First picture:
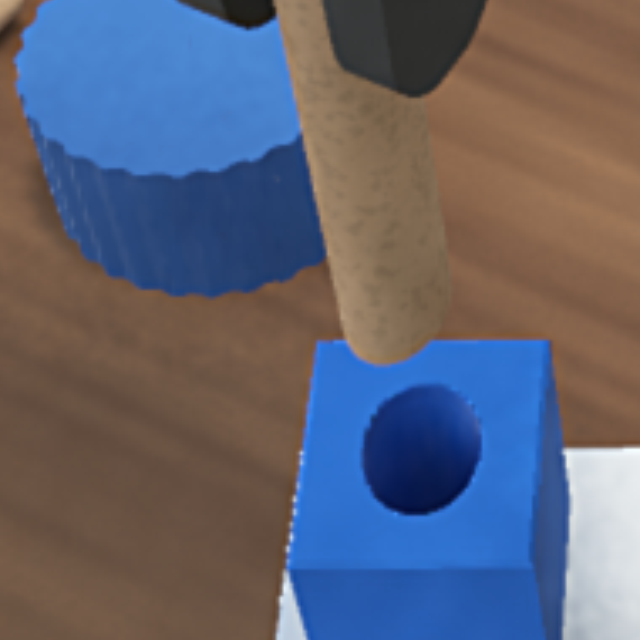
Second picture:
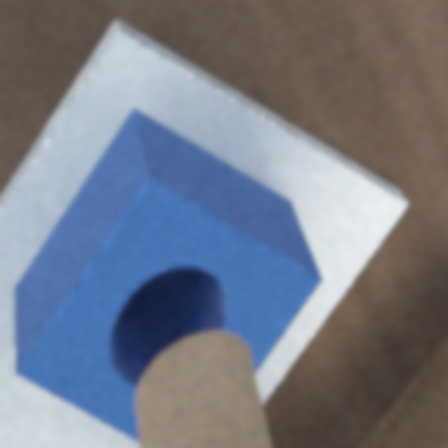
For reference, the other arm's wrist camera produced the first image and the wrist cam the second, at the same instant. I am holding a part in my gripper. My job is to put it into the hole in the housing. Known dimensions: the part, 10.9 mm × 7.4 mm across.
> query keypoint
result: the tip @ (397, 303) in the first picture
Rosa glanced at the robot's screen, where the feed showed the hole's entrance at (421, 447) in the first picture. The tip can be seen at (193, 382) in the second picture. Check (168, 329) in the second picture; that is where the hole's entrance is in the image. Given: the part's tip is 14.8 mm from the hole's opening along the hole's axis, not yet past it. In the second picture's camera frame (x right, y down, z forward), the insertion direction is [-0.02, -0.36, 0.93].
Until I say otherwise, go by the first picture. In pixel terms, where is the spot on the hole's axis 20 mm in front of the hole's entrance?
(386, 273)
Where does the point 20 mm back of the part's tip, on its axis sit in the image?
(365, 121)
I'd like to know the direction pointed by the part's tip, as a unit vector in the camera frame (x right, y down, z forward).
[-0.03, 0.53, 0.85]
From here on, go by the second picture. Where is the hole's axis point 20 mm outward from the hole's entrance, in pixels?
(187, 425)
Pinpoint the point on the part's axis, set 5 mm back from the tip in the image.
(198, 412)
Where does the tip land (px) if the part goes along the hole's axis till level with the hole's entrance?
(178, 314)
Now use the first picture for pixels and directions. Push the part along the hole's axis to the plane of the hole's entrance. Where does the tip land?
(423, 430)
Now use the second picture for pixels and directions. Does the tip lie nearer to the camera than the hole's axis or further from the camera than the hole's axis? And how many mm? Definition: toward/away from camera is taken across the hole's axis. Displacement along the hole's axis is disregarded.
Nearer, 1.2 mm
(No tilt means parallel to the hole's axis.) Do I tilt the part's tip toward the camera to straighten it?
No.
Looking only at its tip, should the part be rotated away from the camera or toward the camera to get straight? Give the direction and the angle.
Away from the camera, 4°
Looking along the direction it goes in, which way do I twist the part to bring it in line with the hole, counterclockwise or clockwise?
Twist it 13° counterclockwise.
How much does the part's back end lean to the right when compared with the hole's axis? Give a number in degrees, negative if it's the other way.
-2
